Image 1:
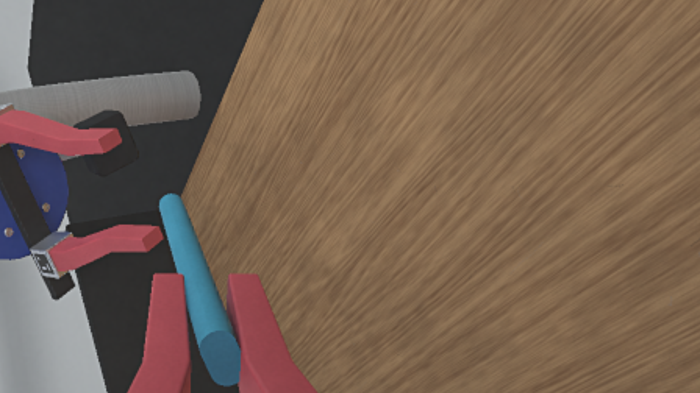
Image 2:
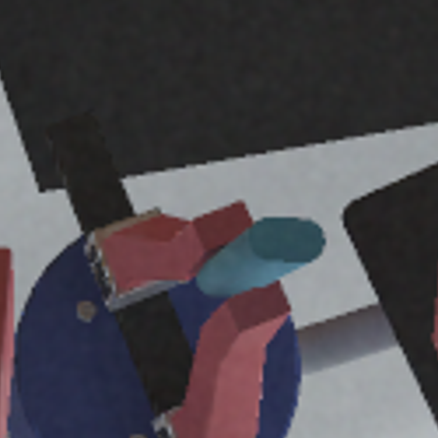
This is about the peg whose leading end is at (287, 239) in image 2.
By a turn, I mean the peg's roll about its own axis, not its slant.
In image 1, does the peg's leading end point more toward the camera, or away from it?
Away
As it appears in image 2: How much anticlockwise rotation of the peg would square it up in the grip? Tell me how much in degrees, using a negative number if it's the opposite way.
23
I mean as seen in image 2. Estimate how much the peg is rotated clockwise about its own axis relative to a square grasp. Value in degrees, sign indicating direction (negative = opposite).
23
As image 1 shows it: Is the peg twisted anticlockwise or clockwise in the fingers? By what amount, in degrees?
Anticlockwise, 23°
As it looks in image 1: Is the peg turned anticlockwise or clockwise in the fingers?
Anticlockwise
